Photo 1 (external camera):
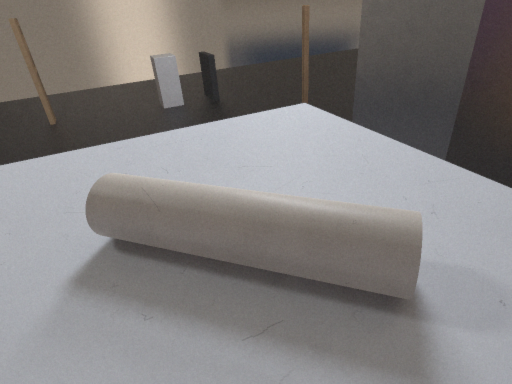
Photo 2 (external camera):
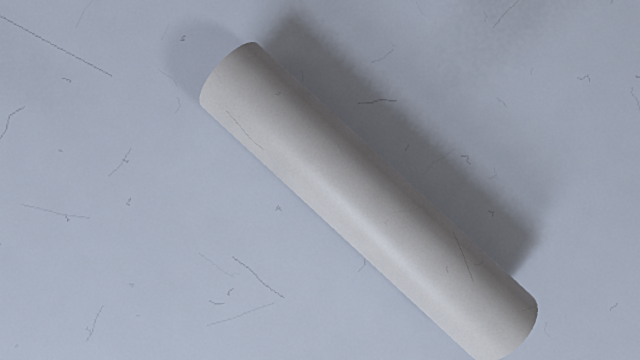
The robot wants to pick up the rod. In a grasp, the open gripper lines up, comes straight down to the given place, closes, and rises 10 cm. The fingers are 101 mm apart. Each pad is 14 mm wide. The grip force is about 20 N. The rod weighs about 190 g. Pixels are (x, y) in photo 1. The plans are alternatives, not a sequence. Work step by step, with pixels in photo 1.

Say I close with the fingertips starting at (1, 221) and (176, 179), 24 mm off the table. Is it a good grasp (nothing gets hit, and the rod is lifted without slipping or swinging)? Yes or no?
Way in: clear.
The fingers overlap it by 15 mm from their tips.
They only catch its edge, so the first finger pushes it aside.
Answer: No

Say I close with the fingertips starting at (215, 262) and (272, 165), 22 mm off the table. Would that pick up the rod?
Way in: clear.
The fingers overlap it by 17 mm from their tips.
Width at the pads: 38 mm
Once gripped, the pads press on it about 5° from head-on.
Weight: about 190 g
Center of mass: (238, 225), 1 mm horizontally from the middle of where it's gripped
The pads can hold that.
Answer: Yes

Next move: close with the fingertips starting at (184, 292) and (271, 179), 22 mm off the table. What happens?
Way in: clear.
The fingers overlap it by 18 mm from their tips.
Width at the pads: 39 mm
Once gripped, the pads press on it about 5° from head-on.
Weight: about 190 g
Center of mass: (238, 225), 1 mm horizontally from the middle of where it's gripped
The pads can hold that.
Answer: It's held firmly, and lifts cleanly.

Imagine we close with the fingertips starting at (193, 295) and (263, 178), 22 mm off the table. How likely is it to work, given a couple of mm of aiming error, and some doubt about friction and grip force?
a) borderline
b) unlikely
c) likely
Way in: clear.
The fingers overlap it by 17 mm from their tips.
Width at the pads: 39 mm
Once gripped, the pads press on it about 5° from head-on.
Weight: about 190 g
Center of mass: (238, 225), 1 mm horizontally from the middle of where it's gripped
The pads can hold that.
Answer: c

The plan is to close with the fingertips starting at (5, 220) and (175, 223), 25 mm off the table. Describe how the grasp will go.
Way in: a finger hits the rod at (184, 194).
Answer: A finger hits the rod on the way in.
